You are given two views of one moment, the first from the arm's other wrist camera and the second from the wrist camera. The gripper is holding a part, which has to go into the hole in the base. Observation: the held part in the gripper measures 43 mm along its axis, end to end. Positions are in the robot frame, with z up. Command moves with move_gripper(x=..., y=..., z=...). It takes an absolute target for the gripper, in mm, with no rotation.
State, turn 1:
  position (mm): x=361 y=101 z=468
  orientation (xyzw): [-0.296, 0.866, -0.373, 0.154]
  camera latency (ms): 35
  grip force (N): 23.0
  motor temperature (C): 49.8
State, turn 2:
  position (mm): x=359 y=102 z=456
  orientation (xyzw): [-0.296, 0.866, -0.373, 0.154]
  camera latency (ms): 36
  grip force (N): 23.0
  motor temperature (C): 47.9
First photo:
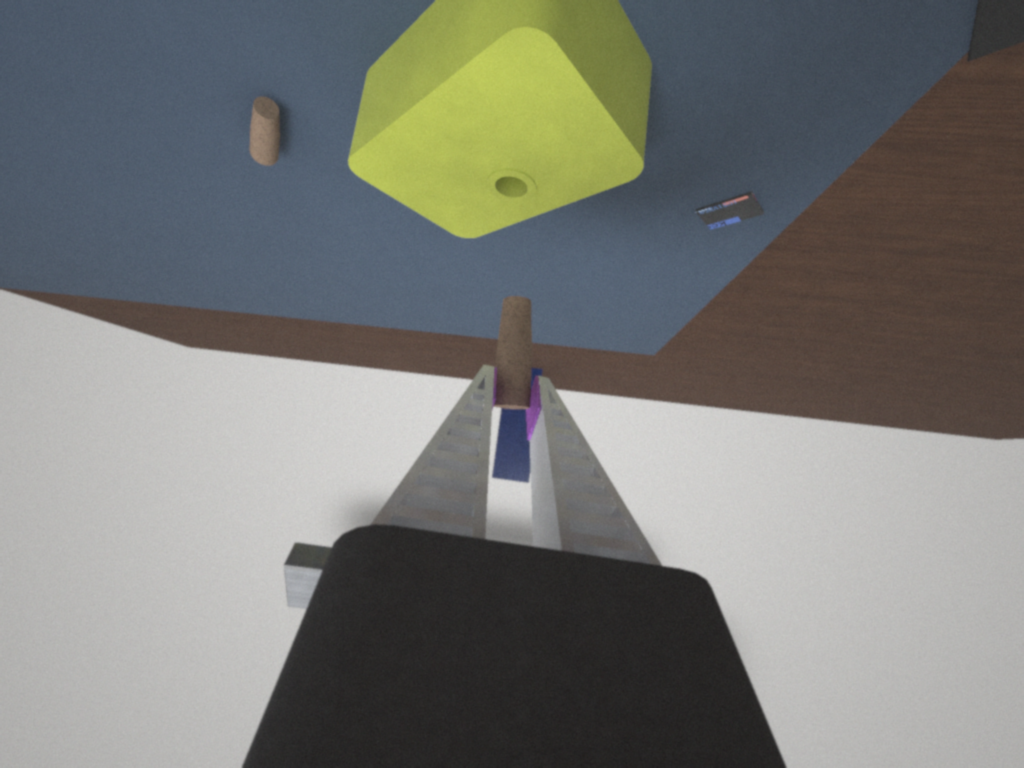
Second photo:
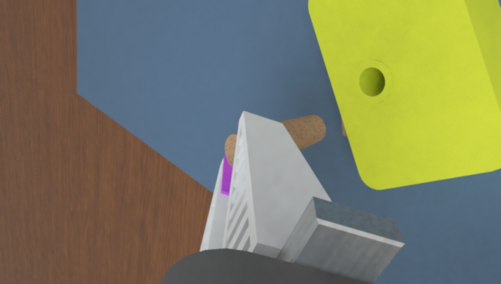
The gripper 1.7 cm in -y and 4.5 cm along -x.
move_gripper(x=314, y=85, z=456)

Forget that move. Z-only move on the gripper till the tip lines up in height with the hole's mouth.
move_gripper(x=359, y=102, z=398)

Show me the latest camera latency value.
36 ms
